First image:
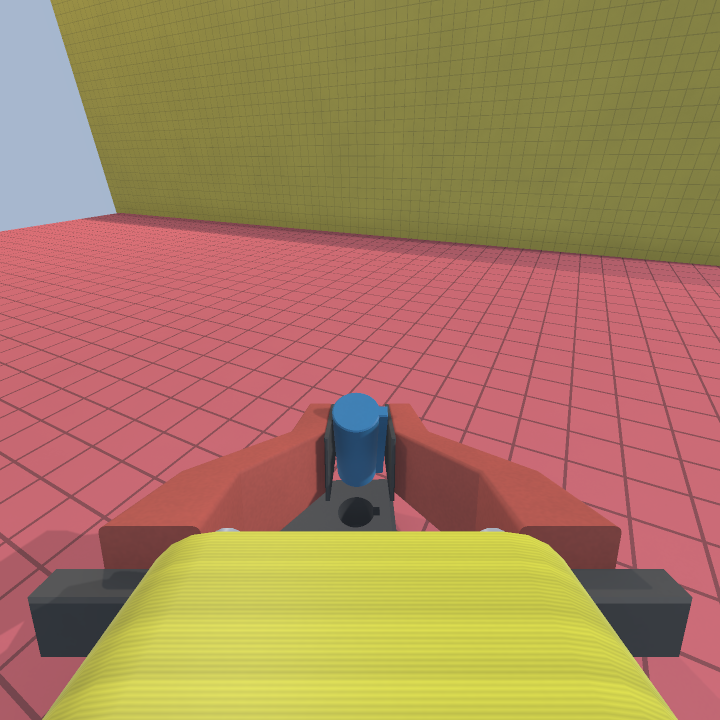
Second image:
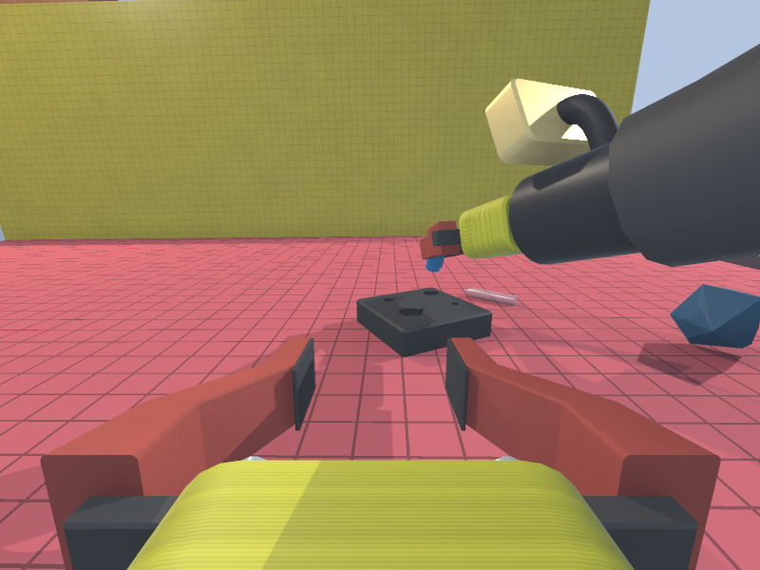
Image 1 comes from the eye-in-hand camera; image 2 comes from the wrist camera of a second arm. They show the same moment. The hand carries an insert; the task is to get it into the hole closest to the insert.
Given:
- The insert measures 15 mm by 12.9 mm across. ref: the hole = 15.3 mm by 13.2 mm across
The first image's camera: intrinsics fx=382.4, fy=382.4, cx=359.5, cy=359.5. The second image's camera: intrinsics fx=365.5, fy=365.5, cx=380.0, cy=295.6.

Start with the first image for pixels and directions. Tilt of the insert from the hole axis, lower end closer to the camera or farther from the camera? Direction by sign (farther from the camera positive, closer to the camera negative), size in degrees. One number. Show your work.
Lower end at (356, 468)
30 mm back along its center line: (356, 418)
If it were straight, that would be at (354, 394)
The difference has a component of 19.5 px closer to the camera
At about 2.09 px/mm, that's 19.5 / 2.09 = 9.3 mm
Its top leans asin(9.3 / 30) = 18° that way, so its lower end points farther from the camera
Answer: 18
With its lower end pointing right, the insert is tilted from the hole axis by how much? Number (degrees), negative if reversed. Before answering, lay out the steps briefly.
Lower end at (356, 468)
30 mm back along its center line: (356, 418)
If it were straight, that would be at (354, 394)
The difference has a component of 0.7 px right
At about 3.51 px/mm, that's 0.7 / 3.51 = 0.2 mm
Its top leans asin(0.2 / 30) = 0° that way
Answer: 0
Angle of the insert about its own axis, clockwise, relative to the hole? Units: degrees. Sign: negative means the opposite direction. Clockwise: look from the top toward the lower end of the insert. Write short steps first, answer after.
Across its lower end, its midline runs from (334, 468) to (379, 468)
Matched to the hole, that would run from (334, 469) to (379, 468)
So it's rolled about 1° clockwise
Answer: 1
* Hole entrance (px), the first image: (356, 511)
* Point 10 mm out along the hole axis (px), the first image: (355, 492)
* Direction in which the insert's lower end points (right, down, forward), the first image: [0.00, 0.67, 0.74]
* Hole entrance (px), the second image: (430, 292)
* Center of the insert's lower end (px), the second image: (432, 268)
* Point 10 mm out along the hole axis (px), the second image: (430, 282)
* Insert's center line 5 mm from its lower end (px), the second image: (433, 263)
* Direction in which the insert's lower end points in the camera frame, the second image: [-0.14, 0.83, 0.54]
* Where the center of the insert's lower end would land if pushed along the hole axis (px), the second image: (431, 293)
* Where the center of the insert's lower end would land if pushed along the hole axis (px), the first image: (358, 514)
